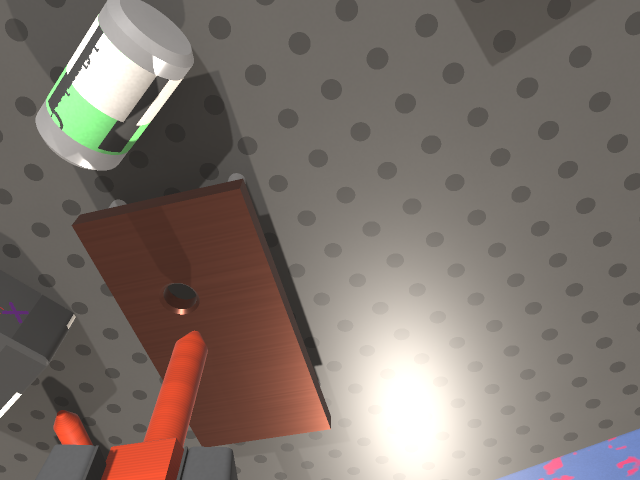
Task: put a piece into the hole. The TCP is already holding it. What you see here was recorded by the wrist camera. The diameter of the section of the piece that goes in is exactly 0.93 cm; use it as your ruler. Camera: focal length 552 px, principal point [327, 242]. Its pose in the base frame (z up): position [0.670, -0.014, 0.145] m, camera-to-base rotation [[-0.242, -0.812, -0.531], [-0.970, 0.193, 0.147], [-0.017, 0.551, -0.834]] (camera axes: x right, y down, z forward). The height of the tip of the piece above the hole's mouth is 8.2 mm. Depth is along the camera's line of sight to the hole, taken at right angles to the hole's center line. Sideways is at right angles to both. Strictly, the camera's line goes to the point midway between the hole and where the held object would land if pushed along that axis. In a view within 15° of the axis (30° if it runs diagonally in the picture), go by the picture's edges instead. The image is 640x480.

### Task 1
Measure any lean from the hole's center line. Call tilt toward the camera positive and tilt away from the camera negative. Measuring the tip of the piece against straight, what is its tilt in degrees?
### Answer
+2°

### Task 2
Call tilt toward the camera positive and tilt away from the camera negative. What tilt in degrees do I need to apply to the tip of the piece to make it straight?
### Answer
-2°

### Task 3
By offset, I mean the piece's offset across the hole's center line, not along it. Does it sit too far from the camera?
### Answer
Yes.

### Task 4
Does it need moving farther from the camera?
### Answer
No.

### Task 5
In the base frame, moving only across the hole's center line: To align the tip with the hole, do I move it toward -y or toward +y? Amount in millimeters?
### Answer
4 mm +y

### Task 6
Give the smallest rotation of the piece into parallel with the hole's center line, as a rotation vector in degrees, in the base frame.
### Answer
[1, 3, 0]

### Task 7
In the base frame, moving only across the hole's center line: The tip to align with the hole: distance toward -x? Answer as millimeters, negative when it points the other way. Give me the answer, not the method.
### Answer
-8

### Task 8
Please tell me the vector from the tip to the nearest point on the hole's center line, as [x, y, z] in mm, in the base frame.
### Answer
[7.8, 4.0, 0.0]

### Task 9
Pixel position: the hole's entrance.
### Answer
[179, 298]

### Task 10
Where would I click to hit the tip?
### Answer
[195, 334]

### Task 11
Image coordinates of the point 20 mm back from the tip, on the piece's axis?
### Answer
[179, 389]

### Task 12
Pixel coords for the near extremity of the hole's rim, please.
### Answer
[183, 286]

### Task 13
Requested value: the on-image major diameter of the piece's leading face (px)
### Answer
11

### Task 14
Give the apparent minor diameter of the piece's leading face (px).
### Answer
7

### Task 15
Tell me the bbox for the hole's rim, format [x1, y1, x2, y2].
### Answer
[162, 285, 195, 311]

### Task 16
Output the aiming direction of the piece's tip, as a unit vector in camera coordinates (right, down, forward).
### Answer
[0.02, -0.59, 0.81]

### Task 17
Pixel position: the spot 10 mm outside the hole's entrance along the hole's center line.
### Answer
[170, 321]

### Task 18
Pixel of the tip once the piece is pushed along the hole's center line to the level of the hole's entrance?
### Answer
[201, 315]

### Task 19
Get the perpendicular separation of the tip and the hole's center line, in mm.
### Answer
9

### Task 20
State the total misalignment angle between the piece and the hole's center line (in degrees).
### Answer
3
